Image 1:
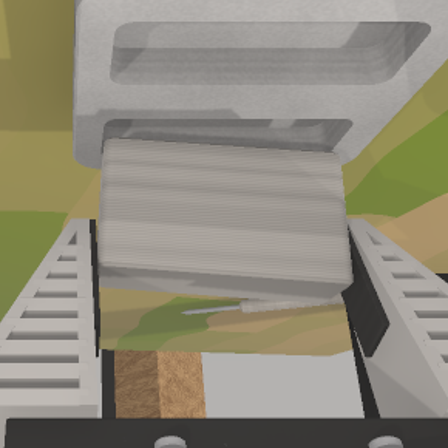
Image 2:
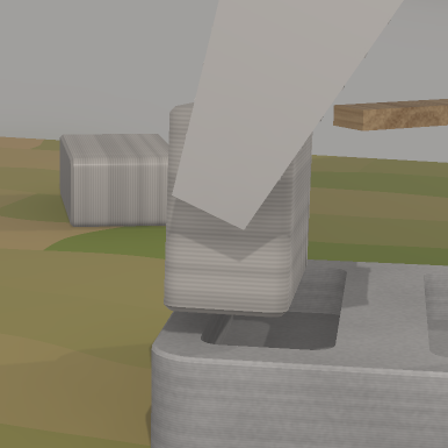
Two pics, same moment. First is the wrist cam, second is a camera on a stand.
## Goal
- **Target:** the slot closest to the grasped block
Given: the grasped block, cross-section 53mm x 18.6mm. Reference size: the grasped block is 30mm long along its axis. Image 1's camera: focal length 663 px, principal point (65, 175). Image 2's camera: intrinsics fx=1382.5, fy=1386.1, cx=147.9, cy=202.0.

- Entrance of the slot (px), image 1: (221, 139)
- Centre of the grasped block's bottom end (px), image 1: (215, 160)
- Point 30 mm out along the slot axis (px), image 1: (235, 267)
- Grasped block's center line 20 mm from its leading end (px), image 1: (216, 241)
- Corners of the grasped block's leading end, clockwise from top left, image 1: (108, 136), (338, 151), (312, 182), (104, 168)
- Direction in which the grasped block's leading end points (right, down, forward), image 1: [0.08, -0.91, 0.41]
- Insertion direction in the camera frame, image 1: [0.00, -0.91, 0.41]
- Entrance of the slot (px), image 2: (280, 302)
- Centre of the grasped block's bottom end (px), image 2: (242, 286)
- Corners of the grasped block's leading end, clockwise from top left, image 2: (211, 262), (302, 267), (281, 317), (167, 310)
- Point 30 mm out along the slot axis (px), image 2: (285, 120)
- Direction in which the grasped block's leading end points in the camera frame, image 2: [-0.03, 0.99, 0.10]
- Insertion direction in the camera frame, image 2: [-0.01, 0.98, 0.18]
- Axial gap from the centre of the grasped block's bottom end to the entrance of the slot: 2.2 mm
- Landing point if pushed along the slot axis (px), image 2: (241, 299)
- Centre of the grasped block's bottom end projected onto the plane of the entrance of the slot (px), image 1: (214, 152)
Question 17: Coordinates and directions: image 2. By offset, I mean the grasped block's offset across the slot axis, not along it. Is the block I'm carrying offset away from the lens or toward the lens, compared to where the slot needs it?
It's offset away from the lens.
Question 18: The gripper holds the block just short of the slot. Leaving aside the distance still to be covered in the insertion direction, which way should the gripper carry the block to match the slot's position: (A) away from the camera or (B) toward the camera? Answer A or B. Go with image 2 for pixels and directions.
B
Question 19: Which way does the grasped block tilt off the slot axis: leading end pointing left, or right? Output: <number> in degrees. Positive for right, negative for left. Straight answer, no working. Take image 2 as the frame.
-1
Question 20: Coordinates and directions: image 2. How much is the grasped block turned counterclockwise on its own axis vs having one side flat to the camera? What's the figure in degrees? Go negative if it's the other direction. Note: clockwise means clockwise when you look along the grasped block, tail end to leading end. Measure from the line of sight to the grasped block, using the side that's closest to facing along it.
-6
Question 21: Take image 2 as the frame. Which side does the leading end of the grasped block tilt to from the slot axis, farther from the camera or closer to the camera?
Closer
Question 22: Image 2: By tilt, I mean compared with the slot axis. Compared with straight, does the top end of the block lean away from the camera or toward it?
away
